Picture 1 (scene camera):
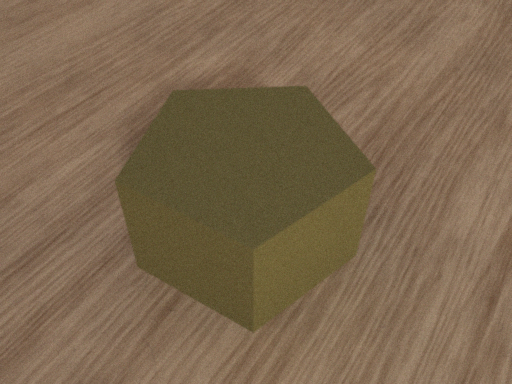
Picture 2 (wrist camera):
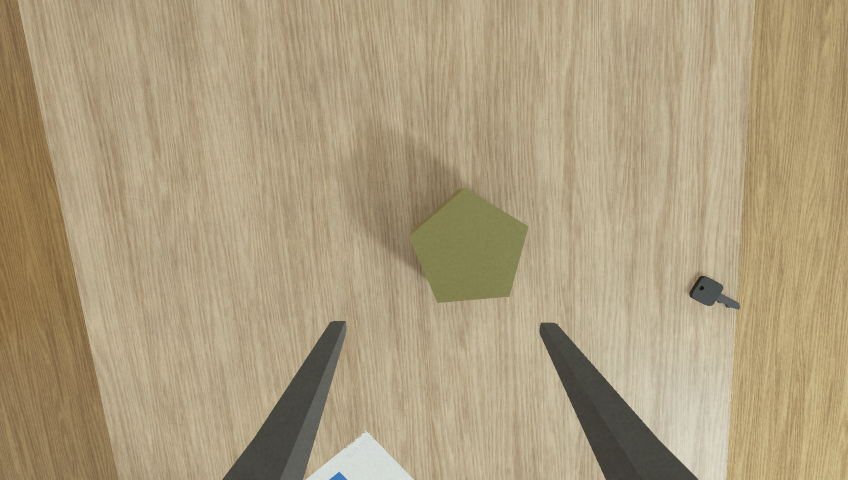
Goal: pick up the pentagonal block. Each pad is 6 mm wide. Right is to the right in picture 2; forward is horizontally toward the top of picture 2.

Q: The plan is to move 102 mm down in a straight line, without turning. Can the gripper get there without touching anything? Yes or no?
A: No
